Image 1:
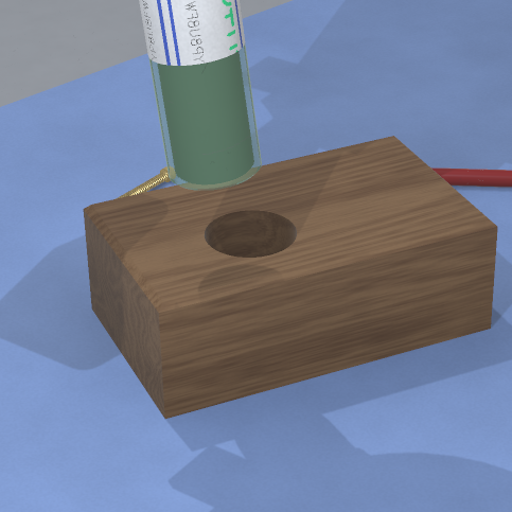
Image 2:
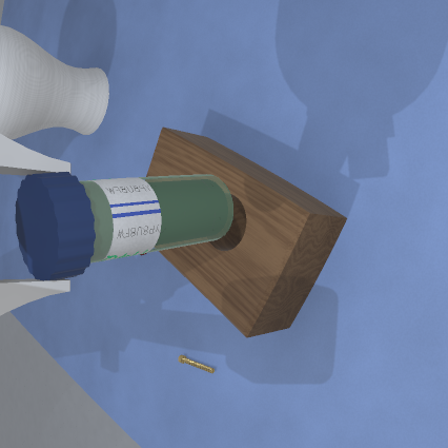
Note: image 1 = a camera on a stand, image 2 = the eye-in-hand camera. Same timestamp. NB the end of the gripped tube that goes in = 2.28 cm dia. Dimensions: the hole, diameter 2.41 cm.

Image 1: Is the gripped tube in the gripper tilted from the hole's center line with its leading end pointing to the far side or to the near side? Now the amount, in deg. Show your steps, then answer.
Leading end at (215, 172)
30 mm back along its center line: (197, 55)
If it were straight, that would be at (211, 58)
The difference has a component of 4.7 px to the far side
At about 1.79 px/mm, that's 4.7 / 1.79 = 2.6 mm
Its rear end leans asin(2.6 / 30) = 5° that way, so its leading end points to the near side
So: 5° to the near side
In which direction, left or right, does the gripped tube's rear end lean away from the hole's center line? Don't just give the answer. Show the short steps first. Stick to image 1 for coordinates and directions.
Leading end at (215, 172)
30 mm back along its center line: (197, 55)
If it were straight, that would be at (211, 58)
The difference has a component of 13.8 px left
At about 4.29 px/mm, that's 13.8 / 4.29 = 3.2 mm
Its rear end leans asin(3.2 / 30) = 6° that way, so its leading end points right
So: left
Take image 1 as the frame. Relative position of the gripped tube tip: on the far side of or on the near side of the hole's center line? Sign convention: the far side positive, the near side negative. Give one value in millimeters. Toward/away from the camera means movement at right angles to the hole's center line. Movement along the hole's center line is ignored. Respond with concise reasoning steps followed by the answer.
Image 1: leading end at (215, 172), hole at (250, 233)
Image 2: leading end at (210, 207), hole at (224, 221)
Let g be the gap along the axis, d the offset away from image 1's camera, and s the offset to the right in image 1
s ≈ -8.3 mm
In image 1 it looks 14.9 mm out along the axis: 0.86 g + 0.51 d + 0.01 s = 14.9
In image 2 it looks -4.7 mm across the axis (down is positive): 0.67 d - 0.74 s = -4.7
Solving: g = 27.0 mm, d = -16.2 mm
So: -16.2
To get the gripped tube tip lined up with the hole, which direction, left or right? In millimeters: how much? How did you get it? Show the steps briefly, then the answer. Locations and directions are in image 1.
Leading end at (215, 172), hole at (250, 233)
Gap along the axis ≈ 27.0 mm
Pushed straight in, it lands at (219, 267)
Its miss has a component of 32.5 px left
Scale that way ≈ 3.92 px/mm
Offset = 32.5 / 3.92 = 8.3 mm
So: 8.3 mm right
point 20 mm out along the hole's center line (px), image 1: (249, 165)
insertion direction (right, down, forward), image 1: [0.02, 0.84, 0.54]
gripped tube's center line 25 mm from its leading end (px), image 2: (154, 213)
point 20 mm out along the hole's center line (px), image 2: (189, 219)
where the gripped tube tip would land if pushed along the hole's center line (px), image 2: (257, 212)
